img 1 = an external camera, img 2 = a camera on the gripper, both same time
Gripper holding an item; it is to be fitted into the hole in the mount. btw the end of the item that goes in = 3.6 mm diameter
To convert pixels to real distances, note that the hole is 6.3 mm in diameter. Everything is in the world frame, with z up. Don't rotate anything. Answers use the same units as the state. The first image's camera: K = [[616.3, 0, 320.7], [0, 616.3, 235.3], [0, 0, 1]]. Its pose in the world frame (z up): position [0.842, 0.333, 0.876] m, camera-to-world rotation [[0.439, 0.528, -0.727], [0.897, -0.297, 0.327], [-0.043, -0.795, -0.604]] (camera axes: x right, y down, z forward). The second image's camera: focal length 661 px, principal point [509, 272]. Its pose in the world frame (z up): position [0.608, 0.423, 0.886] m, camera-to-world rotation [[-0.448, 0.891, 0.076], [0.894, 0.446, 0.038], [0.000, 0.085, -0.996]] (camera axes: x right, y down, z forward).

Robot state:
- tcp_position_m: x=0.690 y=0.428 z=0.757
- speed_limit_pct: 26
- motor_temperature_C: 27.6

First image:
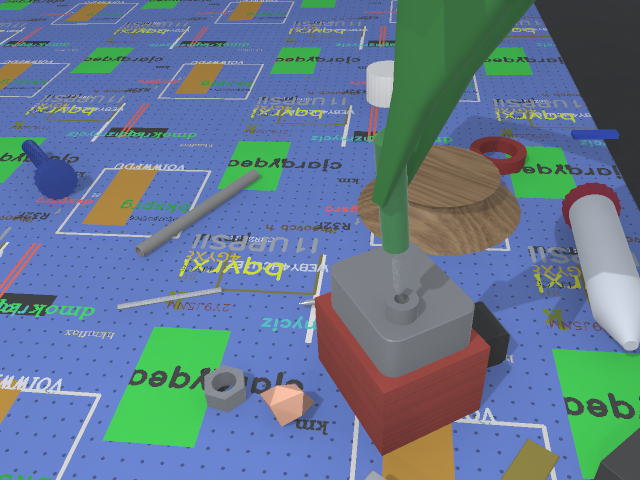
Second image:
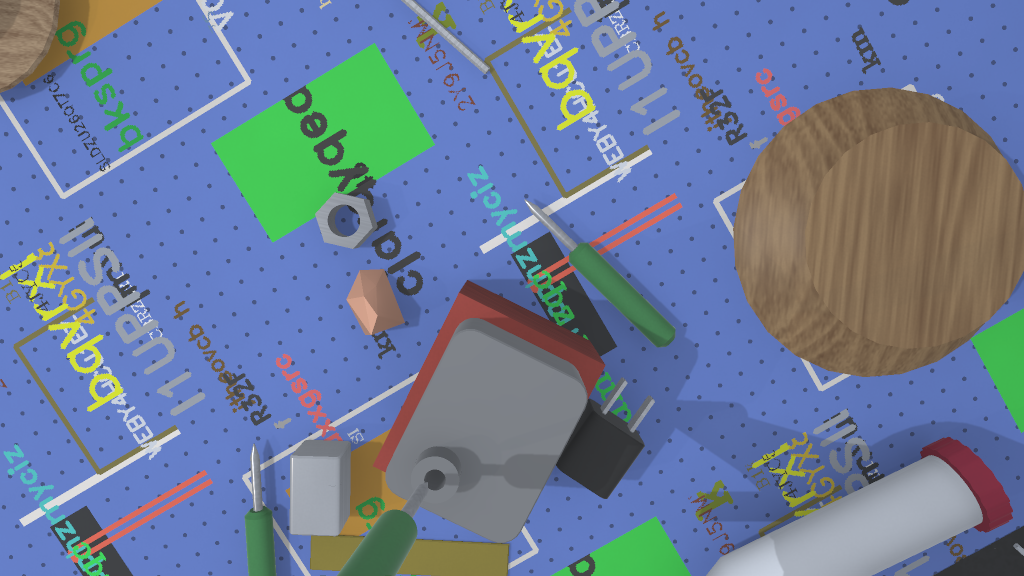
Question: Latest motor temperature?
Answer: 27.6 C
